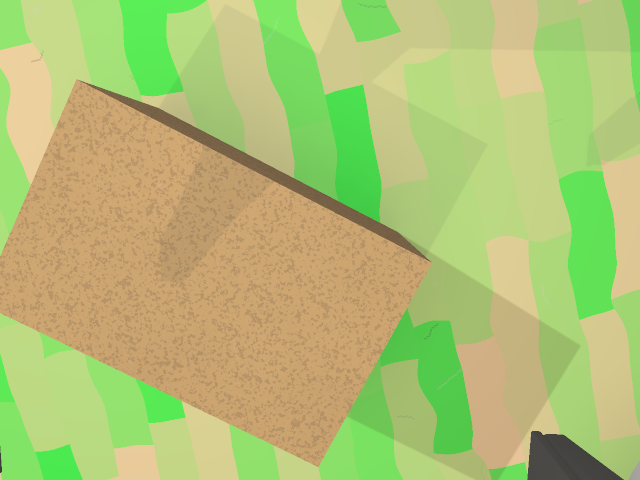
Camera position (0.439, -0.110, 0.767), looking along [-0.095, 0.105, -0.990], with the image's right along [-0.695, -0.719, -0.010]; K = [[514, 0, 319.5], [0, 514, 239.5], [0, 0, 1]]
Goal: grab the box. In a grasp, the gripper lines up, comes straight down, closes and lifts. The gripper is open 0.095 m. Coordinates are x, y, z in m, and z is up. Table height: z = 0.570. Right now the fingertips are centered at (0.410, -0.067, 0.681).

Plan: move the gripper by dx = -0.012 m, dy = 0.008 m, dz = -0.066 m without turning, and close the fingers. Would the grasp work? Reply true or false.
false
